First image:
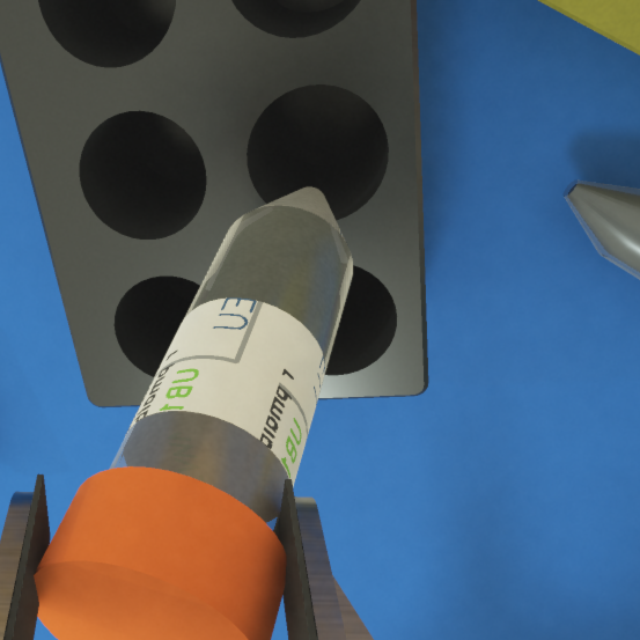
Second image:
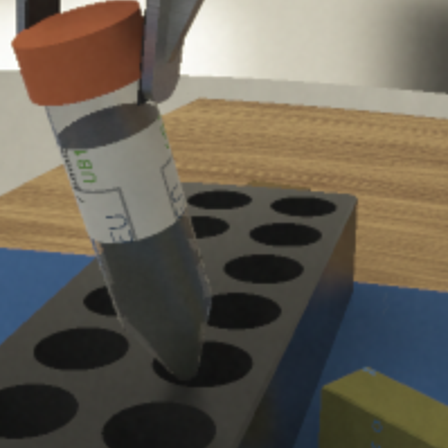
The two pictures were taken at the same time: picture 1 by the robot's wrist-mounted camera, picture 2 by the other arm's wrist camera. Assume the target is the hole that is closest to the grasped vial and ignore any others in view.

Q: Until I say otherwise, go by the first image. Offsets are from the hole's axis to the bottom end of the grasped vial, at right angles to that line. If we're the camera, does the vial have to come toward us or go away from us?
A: toward us
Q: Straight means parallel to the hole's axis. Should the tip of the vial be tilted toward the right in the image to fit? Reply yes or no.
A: no
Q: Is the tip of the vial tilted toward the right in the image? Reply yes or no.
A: yes
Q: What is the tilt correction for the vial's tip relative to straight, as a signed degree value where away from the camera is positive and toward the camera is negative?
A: +15°
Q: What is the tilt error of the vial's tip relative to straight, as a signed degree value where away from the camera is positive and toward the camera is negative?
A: -15°
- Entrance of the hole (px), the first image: (316,156)
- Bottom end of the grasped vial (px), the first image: (310,200)
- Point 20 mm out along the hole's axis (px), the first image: (308,192)
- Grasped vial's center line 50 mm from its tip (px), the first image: (232,400)
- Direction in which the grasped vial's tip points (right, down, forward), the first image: [0.33, -0.66, 0.68]
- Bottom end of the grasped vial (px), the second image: (186,372)
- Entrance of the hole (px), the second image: (202,363)
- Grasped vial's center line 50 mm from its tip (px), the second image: (125,180)
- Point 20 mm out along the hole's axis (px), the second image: (200,284)
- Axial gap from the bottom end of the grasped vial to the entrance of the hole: 1 mm
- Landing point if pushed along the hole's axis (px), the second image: (186,376)
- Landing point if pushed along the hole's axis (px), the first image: (310,198)
